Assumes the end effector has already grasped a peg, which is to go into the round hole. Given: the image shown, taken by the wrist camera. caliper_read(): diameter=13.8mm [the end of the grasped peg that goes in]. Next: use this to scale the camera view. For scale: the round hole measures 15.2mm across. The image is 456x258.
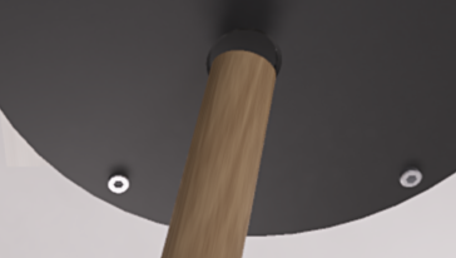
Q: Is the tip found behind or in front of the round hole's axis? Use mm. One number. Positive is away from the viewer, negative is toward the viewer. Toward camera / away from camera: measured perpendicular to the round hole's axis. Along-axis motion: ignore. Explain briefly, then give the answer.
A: Tip at (243, 72), round hole at (244, 62)
Gap along the axis ≈ 6.8 mm
Pushed straight in, it lands at (238, 58)
Its miss has a component of 6.0 px toward the viewer
Scale that way ≈ 3.97 px/mm
Offset = 6.0 / 3.97 = 1.5 mm
Final answer: -1.5

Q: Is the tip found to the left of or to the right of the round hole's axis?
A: left

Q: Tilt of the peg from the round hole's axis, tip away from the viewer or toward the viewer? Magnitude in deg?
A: toward, 17 deg
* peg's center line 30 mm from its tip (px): (215, 194)
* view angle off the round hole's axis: 28 deg
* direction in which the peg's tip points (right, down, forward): [0.24, -0.76, 0.60]
